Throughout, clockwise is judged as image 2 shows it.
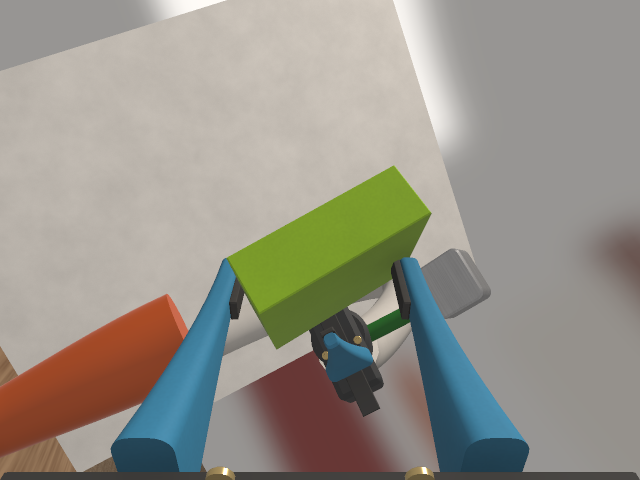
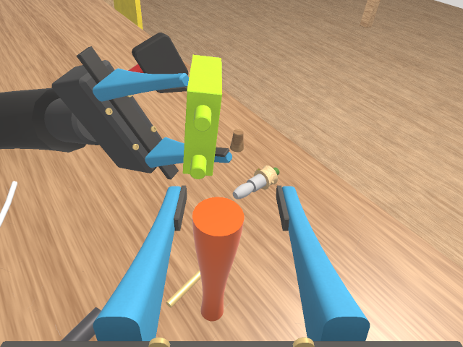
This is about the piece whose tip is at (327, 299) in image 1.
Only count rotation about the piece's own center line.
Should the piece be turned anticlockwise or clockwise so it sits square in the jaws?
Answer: Anticlockwise

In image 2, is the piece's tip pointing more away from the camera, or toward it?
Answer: Toward

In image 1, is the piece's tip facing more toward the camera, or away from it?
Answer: Away
